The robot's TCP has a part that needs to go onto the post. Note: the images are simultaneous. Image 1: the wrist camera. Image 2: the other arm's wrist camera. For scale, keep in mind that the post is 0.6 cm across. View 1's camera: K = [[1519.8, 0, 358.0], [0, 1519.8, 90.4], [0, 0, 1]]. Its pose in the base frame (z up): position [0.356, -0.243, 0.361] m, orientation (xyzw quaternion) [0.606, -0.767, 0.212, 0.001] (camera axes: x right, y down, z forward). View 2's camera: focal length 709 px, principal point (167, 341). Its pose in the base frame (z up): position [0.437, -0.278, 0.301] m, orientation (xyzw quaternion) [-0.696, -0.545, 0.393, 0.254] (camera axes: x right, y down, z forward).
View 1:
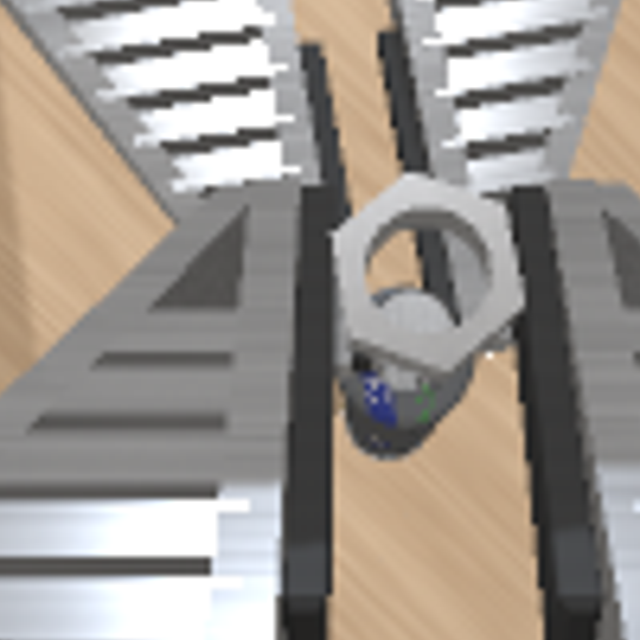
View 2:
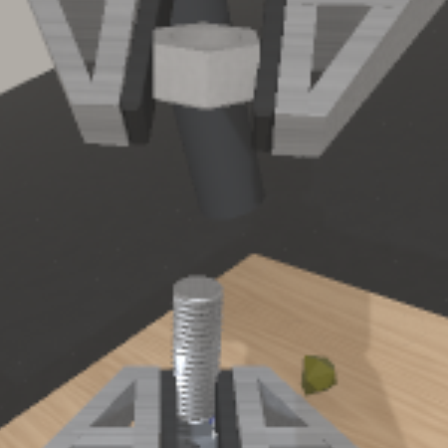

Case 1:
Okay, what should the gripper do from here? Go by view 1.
Tilt the part's rear end 2° toward the bottom of the picture, pivoting on its leading end. Then slide it straight on.
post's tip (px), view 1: (412, 330)
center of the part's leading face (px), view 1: (425, 286)
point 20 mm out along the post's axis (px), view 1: (423, 291)
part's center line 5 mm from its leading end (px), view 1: (427, 269)
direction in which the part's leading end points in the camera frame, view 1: [0.02, 0.30, 0.95]
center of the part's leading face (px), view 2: (203, 91)
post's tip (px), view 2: (198, 287)
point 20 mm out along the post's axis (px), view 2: (203, 111)
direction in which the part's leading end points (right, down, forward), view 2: [-0.01, 0.80, 0.59]
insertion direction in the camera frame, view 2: [0.00, 0.83, 0.56]
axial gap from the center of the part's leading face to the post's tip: 21.9 mm
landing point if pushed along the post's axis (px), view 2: (198, 287)
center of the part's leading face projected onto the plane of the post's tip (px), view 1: (412, 329)
